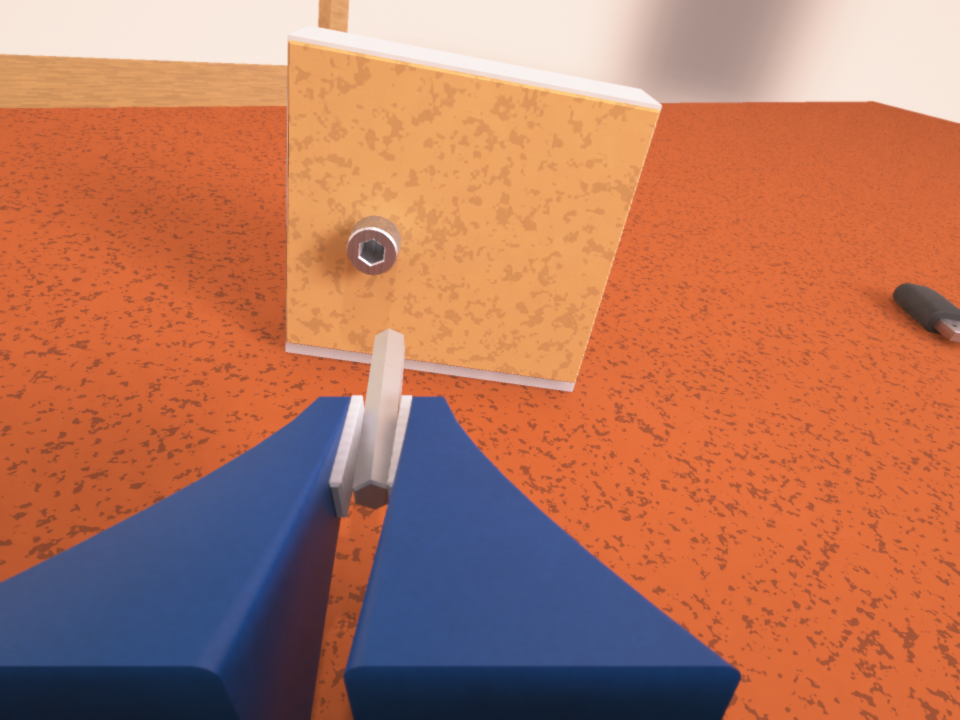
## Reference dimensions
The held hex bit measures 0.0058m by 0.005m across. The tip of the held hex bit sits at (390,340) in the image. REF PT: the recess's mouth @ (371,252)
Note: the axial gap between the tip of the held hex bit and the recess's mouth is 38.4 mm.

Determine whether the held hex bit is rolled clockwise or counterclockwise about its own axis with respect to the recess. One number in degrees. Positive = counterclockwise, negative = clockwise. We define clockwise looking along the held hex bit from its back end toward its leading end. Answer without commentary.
10
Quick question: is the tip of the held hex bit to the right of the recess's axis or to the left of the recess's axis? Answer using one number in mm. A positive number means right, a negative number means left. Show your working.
Leading end at (390,340), recess at (371,252)
Gap along the axis ≈ 38.4 mm
Pushed straight in, it lands at (409,254)
Its miss has a component of 36.6 px right
Scale that way ≈ 4.46 px/mm
Offset = 36.6 / 4.46 = 8.2 mm
Answer: 8.2
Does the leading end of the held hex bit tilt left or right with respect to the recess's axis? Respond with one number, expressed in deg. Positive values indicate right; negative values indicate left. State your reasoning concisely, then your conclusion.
Leading end at (390,340)
30 mm back along its center line: (376,463)
If it were straight, that would be at (365,454)
The difference has a component of 13.5 px right
At about 7.37 px/mm, that's 13.5 / 7.37 = 1.8 mm
Its back end leans asin(1.8 / 30) = 3° that way, so its leading end points left
Answer: -3
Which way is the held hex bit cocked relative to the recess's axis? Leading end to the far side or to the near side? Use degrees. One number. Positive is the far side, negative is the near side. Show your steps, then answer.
Leading end at (390,340)
30 mm back along its center line: (376,463)
If it were straight, that would be at (365,454)
The difference has a component of 6.0 px to the far side
At about 5.52 px/mm, that's 6.0 / 5.52 = 1.1 mm
Its back end leans asin(1.1 / 30) = 2° that way, so its leading end points to the near side
Answer: -2
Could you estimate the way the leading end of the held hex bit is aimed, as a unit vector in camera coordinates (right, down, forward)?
[-0.05, -0.58, 0.81]
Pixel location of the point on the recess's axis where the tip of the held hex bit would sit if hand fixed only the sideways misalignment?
(341,338)
